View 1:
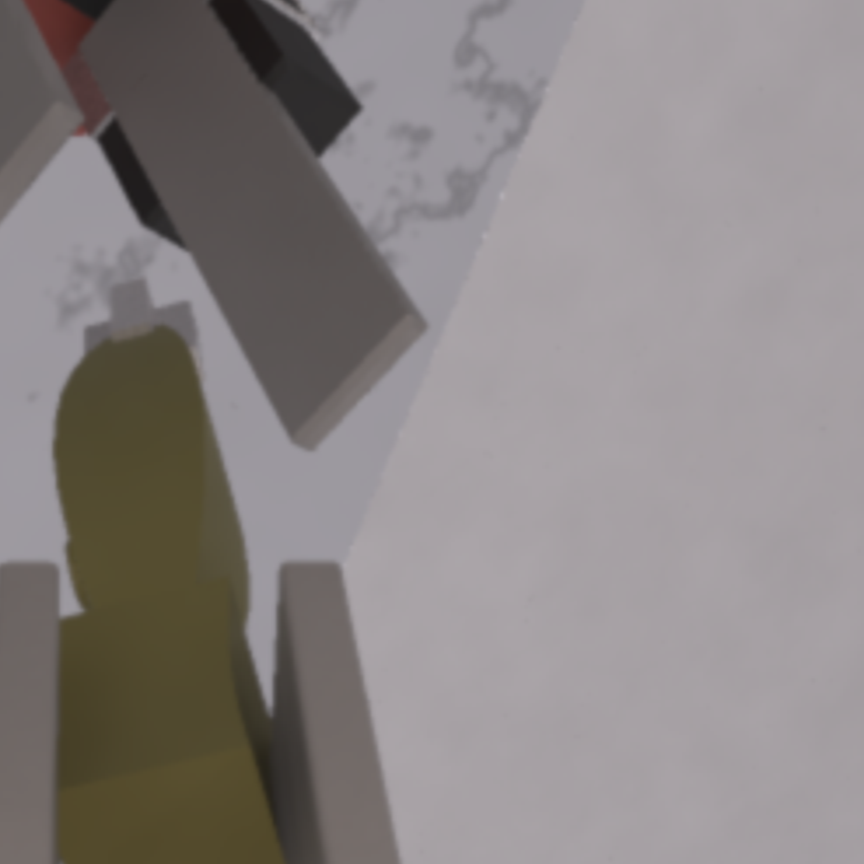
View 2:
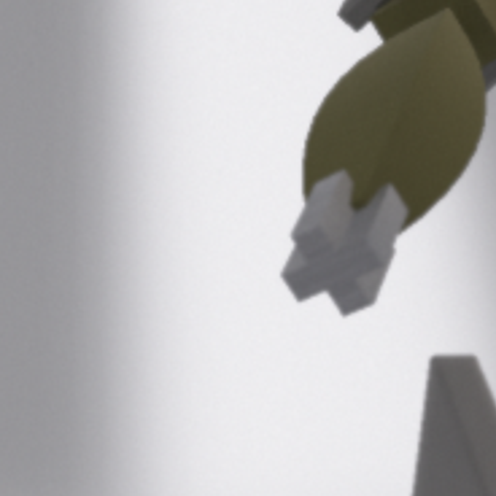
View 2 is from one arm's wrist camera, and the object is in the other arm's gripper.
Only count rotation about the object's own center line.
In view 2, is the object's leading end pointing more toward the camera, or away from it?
Toward
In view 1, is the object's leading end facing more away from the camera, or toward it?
Away
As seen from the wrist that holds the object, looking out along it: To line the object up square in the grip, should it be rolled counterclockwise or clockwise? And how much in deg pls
Clockwise, 16°
